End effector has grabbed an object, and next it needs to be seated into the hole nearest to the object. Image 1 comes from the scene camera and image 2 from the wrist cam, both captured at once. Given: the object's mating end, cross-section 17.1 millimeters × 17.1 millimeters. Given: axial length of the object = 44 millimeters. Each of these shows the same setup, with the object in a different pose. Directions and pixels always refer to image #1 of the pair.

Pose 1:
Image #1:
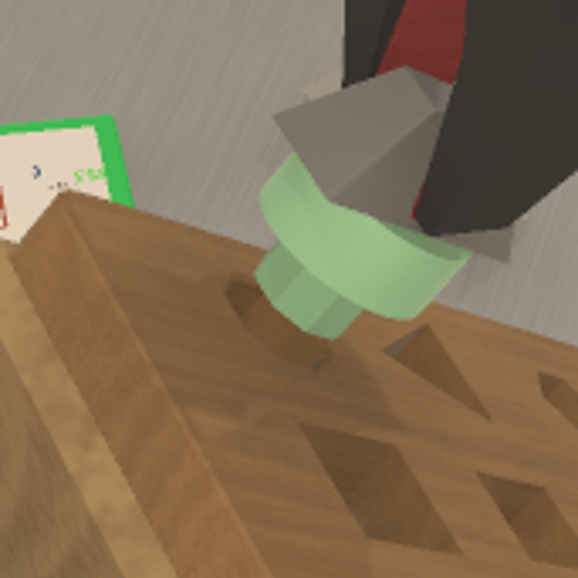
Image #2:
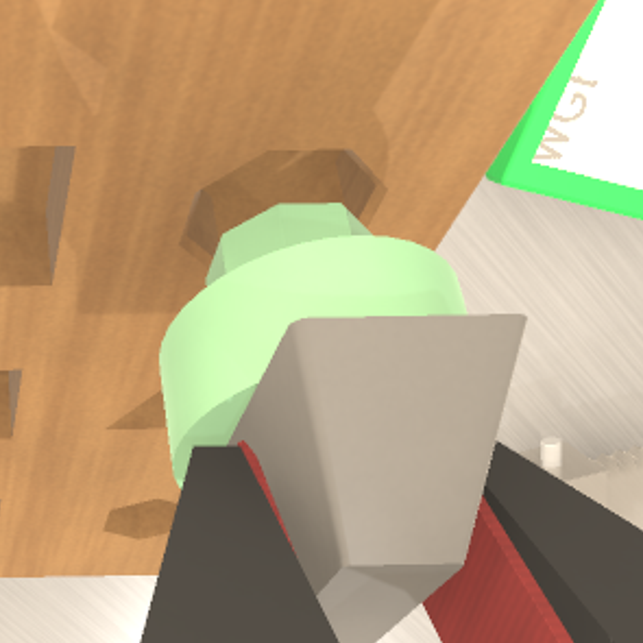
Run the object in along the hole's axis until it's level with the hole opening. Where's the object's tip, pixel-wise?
[278, 321]

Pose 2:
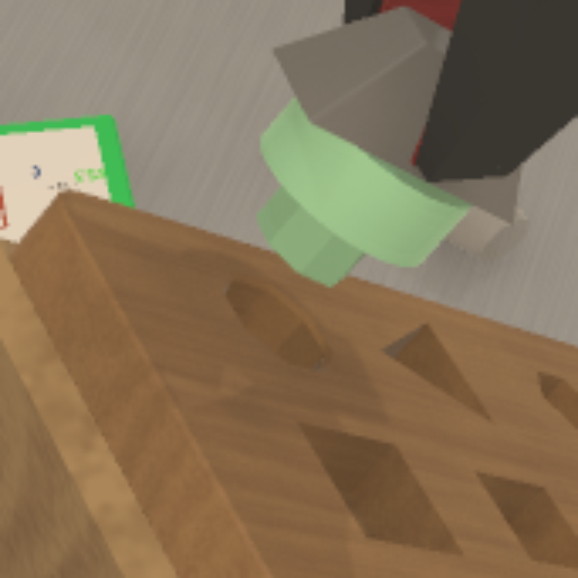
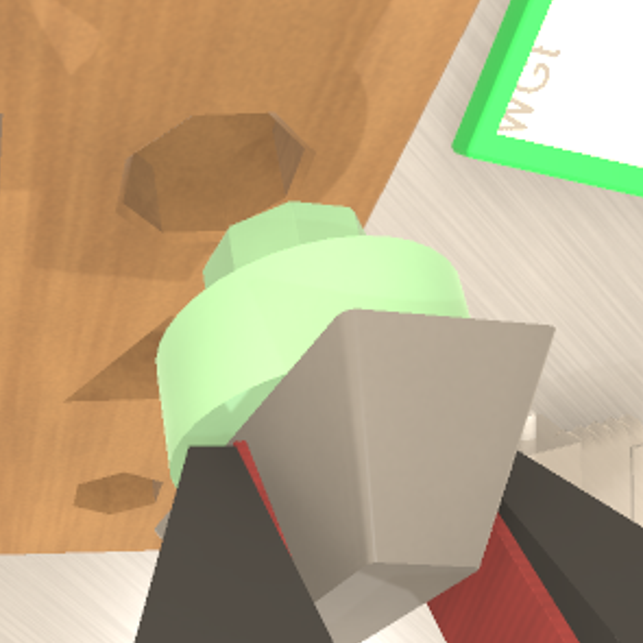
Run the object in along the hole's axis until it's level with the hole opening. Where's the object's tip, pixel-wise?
[260, 292]

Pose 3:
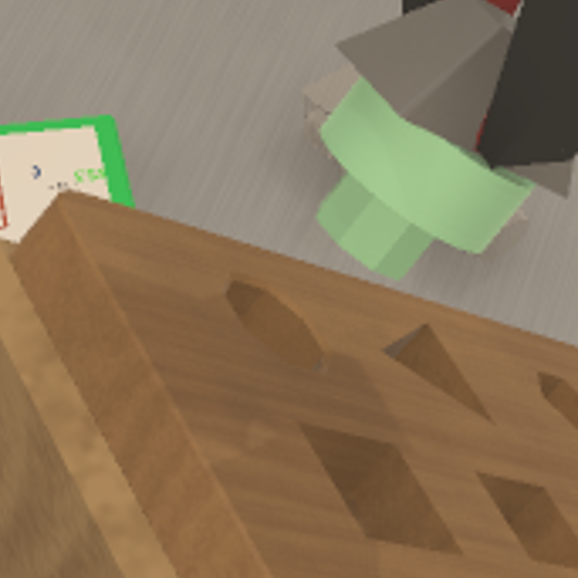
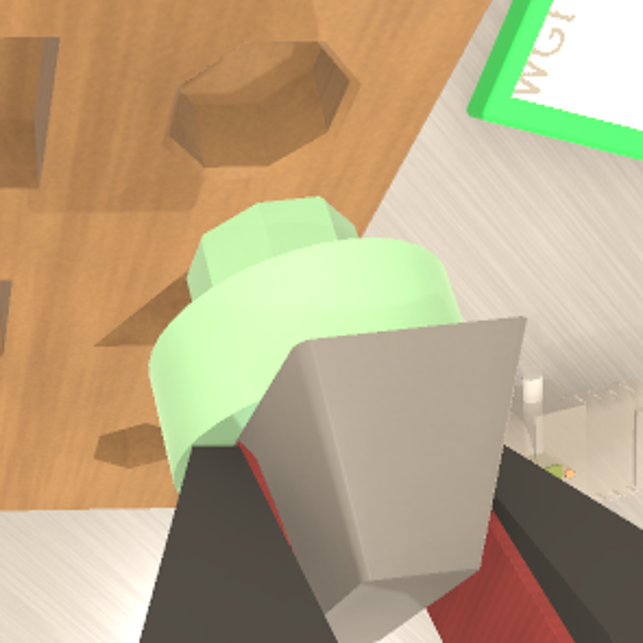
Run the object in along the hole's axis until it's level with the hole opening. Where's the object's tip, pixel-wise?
[282, 330]
